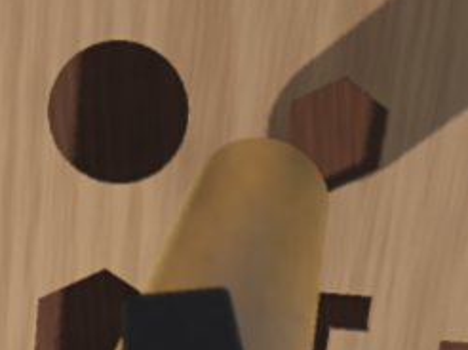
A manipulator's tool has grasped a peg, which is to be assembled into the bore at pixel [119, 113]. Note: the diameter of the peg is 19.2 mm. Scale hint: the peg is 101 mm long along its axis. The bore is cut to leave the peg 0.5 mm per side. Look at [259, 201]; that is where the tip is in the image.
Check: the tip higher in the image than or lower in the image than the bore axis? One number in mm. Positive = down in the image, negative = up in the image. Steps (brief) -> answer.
Tip at [259, 201], bore at [119, 113]
Gap along the axis ≈ 10.9 mm
Pushed straight in, it lands at [247, 185]
Its miss has a component of 74.2 px down in the image
Scale that way ≈ 6.96 px/mm
Offset = 74.2 / 6.96 = 10.7 mm
So: 10.7
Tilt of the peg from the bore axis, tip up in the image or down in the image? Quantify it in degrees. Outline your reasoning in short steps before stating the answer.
Tip at [259, 201]
30 mm back along its center line: [237, 282]
If it were straight, that would be at [302, 259]
The difference has a component of 24.0 px down in the image
At about 8.32 px/mm, that's 24.0 / 8.32 = 2.9 mm
Its tail end leans asin(2.9 / 30) = 6° that way, so its tip points up in the image
So: 6° up
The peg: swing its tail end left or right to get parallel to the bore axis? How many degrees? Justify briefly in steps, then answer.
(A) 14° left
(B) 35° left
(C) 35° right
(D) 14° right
Tip at [259, 201]
30 mm back along its center line: [237, 282]
If it were straight, that would be at [302, 259]
The difference has a component of 62.8 px left
At about 8.48 px/mm, that's 62.8 / 8.48 = 7.4 mm
Its tail end leans asin(7.4 / 30) = 14° that way, so its tip points right
So: D
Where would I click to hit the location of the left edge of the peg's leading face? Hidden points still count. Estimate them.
[205, 198]
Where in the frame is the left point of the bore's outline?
[47, 115]
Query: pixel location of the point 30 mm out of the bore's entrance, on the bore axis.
[133, 152]
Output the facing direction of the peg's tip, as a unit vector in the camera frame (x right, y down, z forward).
[0.14, -0.47, 0.87]
